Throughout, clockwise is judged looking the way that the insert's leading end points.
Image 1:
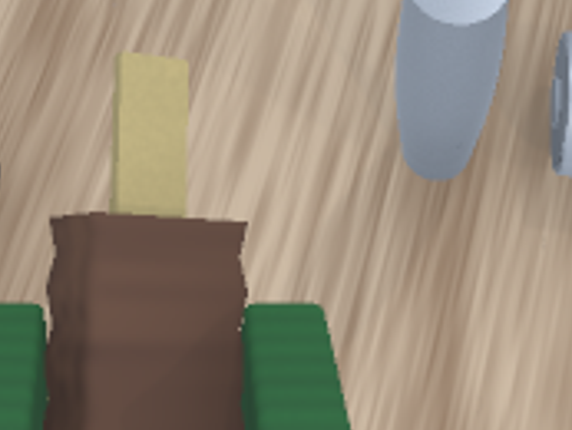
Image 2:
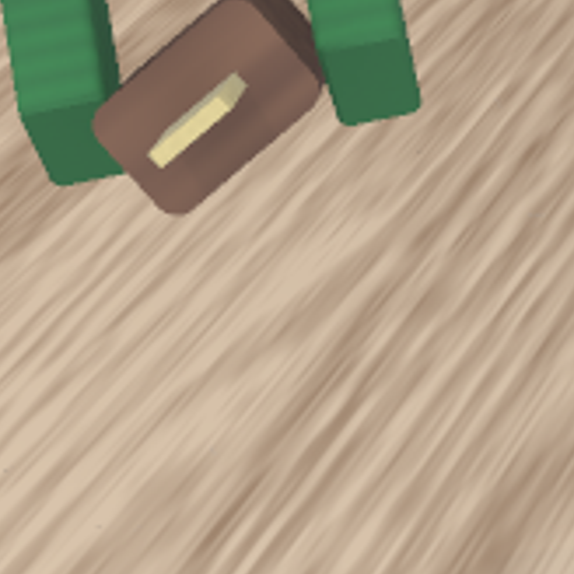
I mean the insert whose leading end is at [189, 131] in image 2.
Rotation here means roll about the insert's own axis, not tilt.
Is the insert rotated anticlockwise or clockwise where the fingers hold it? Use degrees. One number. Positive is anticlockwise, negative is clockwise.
-28
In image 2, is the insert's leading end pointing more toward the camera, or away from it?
Toward
